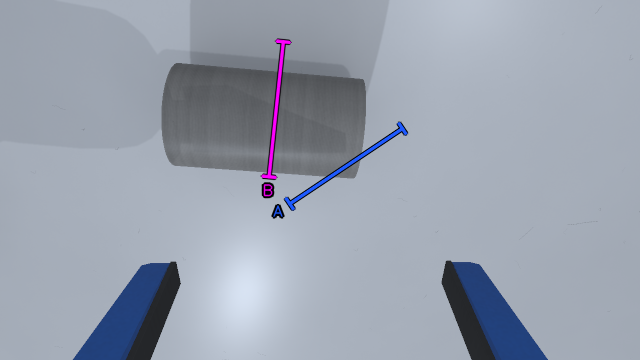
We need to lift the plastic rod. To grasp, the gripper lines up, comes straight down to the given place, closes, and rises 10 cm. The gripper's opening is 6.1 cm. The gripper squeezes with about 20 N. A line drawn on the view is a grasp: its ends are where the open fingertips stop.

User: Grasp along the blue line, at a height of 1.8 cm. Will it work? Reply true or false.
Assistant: false

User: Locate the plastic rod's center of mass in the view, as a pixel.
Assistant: [268, 122]
